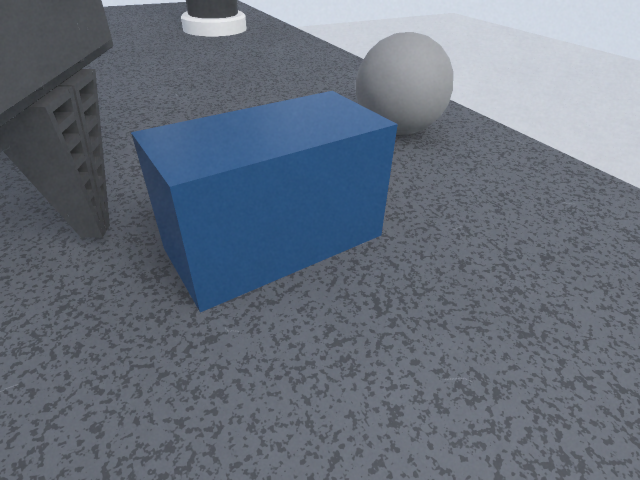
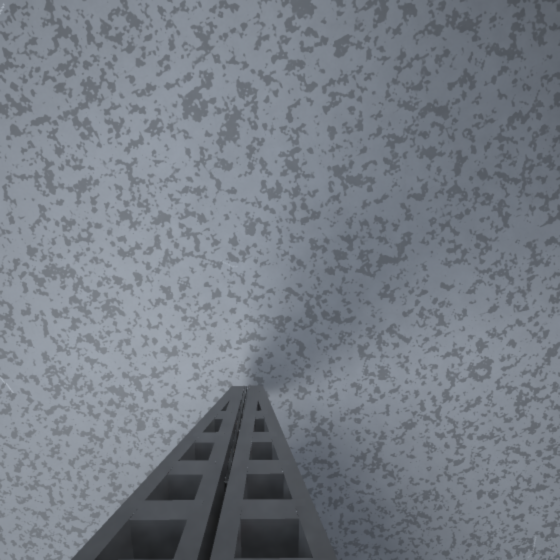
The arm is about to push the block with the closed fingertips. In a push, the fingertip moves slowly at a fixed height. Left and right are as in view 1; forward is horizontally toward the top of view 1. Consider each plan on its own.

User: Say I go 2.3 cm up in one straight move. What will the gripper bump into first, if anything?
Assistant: Nothing

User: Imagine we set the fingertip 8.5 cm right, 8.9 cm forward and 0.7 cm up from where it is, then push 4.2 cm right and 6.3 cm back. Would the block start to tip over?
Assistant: No

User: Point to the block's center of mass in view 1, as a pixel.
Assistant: (272, 190)

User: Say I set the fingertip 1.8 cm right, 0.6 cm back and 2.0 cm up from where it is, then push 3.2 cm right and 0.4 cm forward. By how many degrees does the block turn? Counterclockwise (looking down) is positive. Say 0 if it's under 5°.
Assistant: 0

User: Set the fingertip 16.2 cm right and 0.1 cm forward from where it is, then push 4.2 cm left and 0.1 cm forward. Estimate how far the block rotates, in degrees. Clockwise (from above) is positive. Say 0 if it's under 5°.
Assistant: -6

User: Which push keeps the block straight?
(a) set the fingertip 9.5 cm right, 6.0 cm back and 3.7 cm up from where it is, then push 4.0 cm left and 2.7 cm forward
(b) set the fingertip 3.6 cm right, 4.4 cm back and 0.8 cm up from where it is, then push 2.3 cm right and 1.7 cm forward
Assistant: (b)

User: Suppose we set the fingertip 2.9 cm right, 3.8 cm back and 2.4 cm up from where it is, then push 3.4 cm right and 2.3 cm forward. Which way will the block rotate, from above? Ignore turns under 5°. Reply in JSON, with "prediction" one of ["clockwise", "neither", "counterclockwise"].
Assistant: {"prediction": "neither"}

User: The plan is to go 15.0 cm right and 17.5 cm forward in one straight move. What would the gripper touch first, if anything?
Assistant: The ball
